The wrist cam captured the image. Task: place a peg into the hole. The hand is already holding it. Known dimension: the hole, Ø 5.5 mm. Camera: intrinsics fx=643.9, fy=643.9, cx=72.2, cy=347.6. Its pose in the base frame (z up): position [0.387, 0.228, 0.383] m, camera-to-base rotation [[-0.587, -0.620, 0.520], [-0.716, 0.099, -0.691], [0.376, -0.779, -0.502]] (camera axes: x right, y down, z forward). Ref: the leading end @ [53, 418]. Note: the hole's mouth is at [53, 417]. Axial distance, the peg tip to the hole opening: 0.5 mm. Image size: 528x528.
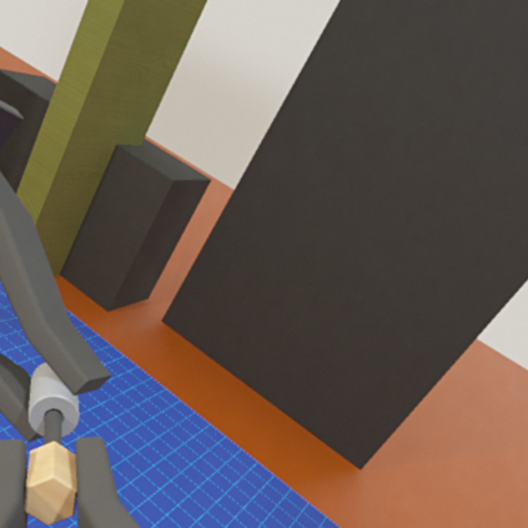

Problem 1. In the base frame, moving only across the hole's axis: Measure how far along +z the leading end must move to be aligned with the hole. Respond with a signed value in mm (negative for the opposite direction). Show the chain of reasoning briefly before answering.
Move right ≈ 0.1 mm, along [-0.58, -0.73, 0.35]
Move to the far side ≈ 0.1 mm, along [-0.32, -0.19, -0.93]
z: 0.1 × 0.35 + 0.1 × -0.93 = -0.1 mm
So: -0.1
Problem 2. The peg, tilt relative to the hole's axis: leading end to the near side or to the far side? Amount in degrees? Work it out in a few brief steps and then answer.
If it were straight, the peg would be seen about 31° from end-on
It's seen about 24° from end-on
Its tail end leans 31 - 24 = 7° to the near side, so its leading end points to the far side
So: 7° to the far side
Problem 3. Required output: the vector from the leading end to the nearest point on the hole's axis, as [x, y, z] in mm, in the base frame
[-0.1, -0.1, -0.1]
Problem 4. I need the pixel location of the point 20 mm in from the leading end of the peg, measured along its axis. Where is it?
[52, 447]
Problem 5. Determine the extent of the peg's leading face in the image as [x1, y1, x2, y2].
[45, 410, 61, 425]
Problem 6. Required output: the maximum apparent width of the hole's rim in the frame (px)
18
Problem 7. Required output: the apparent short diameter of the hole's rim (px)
15
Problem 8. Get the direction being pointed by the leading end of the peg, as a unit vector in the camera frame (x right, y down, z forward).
[-0.01, -0.31, 0.95]
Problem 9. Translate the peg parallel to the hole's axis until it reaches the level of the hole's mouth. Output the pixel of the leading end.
[53, 417]
